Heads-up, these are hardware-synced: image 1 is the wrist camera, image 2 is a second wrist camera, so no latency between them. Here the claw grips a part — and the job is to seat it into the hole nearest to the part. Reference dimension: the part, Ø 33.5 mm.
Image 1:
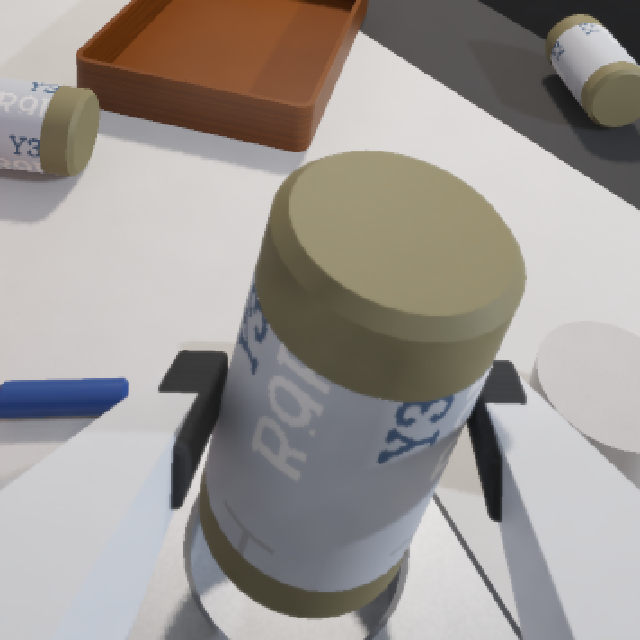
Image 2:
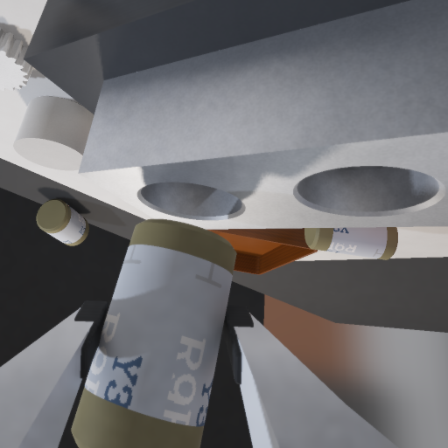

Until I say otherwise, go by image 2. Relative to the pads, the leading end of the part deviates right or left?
right
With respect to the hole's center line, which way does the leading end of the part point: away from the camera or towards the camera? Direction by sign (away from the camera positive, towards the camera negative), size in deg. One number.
-0.3
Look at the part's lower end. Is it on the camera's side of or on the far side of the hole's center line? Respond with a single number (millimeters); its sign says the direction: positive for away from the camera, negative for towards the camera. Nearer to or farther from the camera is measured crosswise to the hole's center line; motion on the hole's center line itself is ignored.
-2.5
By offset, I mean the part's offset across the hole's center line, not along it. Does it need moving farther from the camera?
Yes.
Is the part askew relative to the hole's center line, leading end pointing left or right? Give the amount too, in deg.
6.8° right
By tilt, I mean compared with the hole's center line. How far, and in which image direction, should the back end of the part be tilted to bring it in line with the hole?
6.8° to the right
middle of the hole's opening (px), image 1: (298, 537)
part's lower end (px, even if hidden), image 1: (303, 507)
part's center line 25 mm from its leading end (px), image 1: (340, 401)
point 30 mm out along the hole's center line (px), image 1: (317, 415)
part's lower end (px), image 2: (186, 235)
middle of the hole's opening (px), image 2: (190, 203)
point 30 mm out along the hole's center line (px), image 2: (178, 295)
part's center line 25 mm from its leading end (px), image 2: (165, 317)
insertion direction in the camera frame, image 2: [0.15, -0.87, 0.47]
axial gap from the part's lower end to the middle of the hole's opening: 11.9 mm
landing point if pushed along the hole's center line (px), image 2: (190, 201)
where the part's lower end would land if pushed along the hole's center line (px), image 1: (296, 553)
